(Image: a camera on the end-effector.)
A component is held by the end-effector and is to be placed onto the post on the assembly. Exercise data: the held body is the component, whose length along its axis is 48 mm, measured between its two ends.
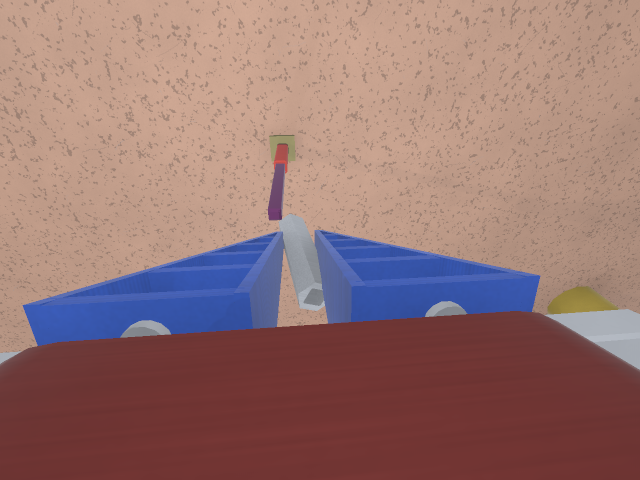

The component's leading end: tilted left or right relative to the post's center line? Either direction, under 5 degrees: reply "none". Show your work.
Leading end at (291, 225)
30 mm back along its center line: (304, 263)
If it were straight, that would be at (290, 264)
The difference has a component of 13.3 px right
At about 2.59 px/mm, that's 13.3 / 2.59 = 5.1 mm
Its rear end leans asin(5.1 / 30) = 10° that way, so its leading end points left
Final answer: Left
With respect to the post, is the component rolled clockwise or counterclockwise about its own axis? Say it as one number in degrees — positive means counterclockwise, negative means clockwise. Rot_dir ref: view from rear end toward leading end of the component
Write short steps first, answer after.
Across its leading end, its midline runs from (279, 221) to (302, 229)
Matched to the post, that would run from (278, 227) to (303, 223)
So it's rolled about 28° clockwise
Final answer: -28
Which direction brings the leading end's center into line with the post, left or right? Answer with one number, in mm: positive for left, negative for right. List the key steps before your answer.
Leading end at (291, 225), post at (274, 215)
Gap along the axis ≈ 1.1 mm
Pushed straight on, it lands at (291, 224)
Its miss has a component of 16.9 px right
Scale that way ≈ 2.1 px/mm
Offset = 16.9 / 2.1 = 8.0 mm
Final answer: 8.0
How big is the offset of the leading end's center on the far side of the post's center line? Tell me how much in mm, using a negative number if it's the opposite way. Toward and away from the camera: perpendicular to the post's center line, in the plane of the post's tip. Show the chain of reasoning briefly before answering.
Leading end at (291, 225), post at (274, 215)
Gap along the axis ≈ 1.1 mm
Pushed straight on, it lands at (291, 224)
Its miss has a component of 7.5 px farther from the camera
Scale that way ≈ 1.82 px/mm
Offset = 7.5 / 1.82 = 4.1 mm
Final answer: 4.1
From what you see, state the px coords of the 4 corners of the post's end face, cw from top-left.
(268, 211), (279, 210), (280, 220), (269, 220)
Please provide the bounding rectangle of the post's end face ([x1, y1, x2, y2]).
[268, 210, 280, 220]
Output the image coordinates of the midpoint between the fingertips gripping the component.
(299, 238)
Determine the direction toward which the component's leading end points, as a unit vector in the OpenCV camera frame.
[-0.26, -0.53, 0.81]
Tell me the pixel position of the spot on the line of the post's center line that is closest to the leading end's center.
(274, 216)
